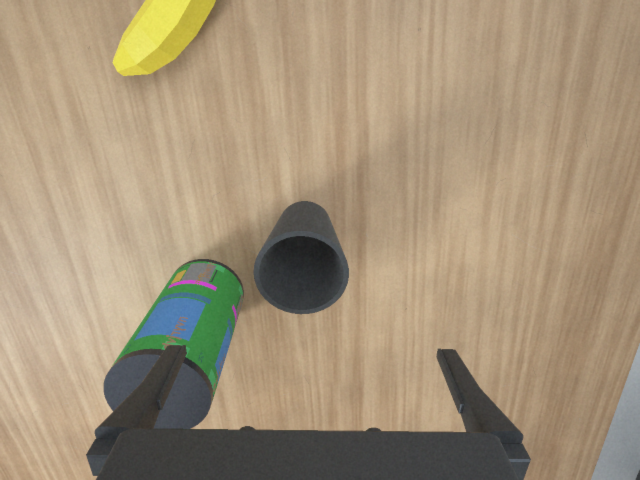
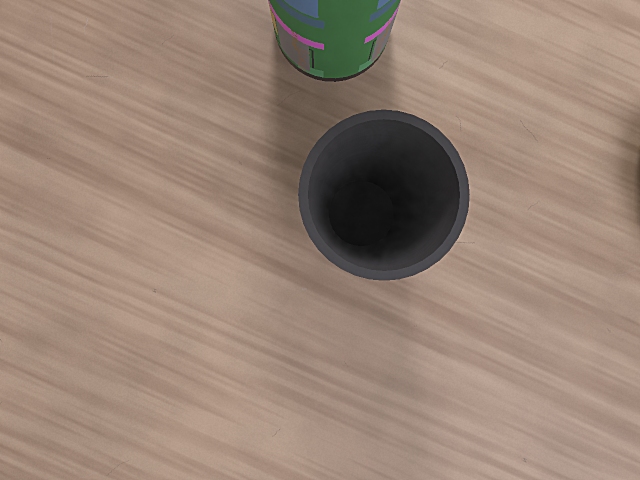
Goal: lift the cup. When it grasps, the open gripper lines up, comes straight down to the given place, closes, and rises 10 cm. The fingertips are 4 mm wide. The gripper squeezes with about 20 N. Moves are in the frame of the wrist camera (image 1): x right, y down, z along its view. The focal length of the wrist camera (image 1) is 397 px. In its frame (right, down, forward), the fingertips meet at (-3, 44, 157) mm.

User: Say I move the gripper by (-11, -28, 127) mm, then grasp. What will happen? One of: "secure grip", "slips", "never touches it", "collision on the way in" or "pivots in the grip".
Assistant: secure grip
